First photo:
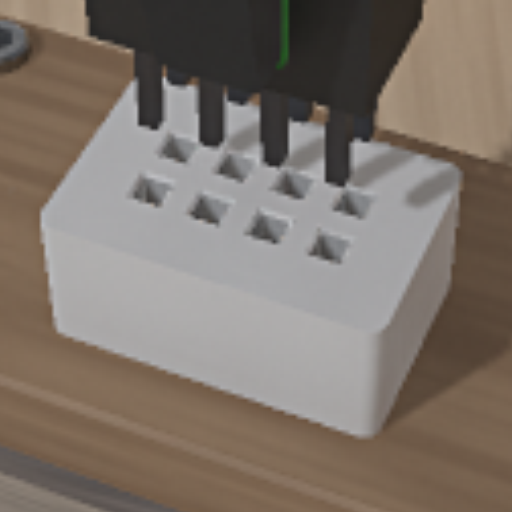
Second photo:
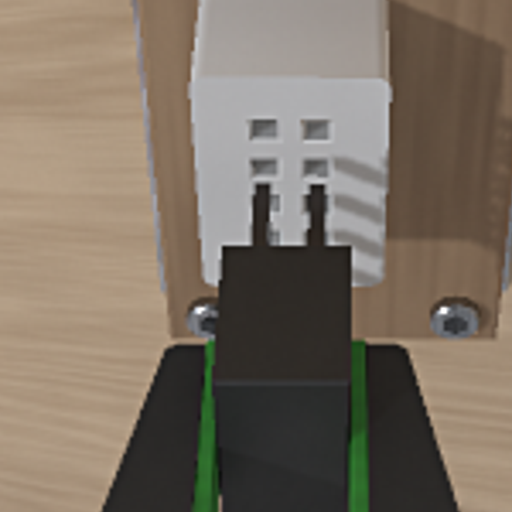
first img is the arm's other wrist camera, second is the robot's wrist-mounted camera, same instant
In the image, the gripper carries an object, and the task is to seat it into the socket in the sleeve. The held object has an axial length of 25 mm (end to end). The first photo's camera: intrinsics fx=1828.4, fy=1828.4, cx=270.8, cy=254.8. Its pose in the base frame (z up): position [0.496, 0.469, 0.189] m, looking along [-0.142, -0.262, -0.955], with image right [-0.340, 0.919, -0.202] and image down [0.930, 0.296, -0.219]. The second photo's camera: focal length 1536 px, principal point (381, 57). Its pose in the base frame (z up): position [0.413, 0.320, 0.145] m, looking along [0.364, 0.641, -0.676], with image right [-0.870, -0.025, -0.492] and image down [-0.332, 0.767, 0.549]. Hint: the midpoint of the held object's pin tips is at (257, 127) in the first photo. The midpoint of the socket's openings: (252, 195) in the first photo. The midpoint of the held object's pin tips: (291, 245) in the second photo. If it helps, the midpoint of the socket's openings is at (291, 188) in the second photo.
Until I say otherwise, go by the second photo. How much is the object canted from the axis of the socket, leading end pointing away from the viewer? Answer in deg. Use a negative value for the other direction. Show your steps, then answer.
Leading end at (291, 245)
20 mm back along its center line: (285, 416)
If it were straight, that would be at (285, 416)
The difference has a component of 0.1 px toward the viewer
At about 7.16 px/mm, that's 0.1 / 7.16 = 0.0 mm
Its back end leans asin(0.0 / 20) = 0° that way
Final answer: 0
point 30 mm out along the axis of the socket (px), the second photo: (283, 438)
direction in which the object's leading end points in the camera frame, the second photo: [-0.02, -0.64, 0.77]
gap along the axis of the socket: 7.5 mm
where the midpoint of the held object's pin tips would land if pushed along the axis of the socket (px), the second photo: (292, 190)
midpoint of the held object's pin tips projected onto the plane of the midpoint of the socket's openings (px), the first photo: (257, 195)
